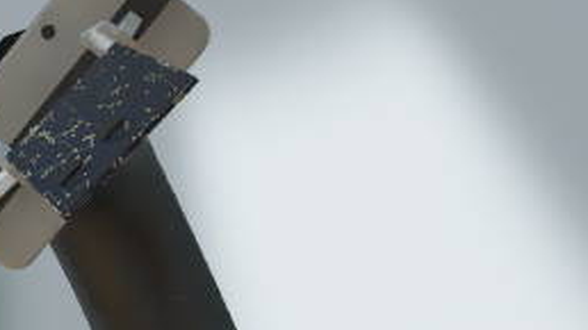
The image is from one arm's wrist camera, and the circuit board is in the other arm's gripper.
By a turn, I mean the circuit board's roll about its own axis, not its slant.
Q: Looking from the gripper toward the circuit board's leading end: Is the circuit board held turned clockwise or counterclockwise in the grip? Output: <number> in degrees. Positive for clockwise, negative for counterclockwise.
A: -5
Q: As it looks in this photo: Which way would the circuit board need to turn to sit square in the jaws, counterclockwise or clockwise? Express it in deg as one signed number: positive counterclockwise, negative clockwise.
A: 5
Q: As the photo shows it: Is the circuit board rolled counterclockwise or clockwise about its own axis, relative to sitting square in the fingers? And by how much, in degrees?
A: 5° clockwise
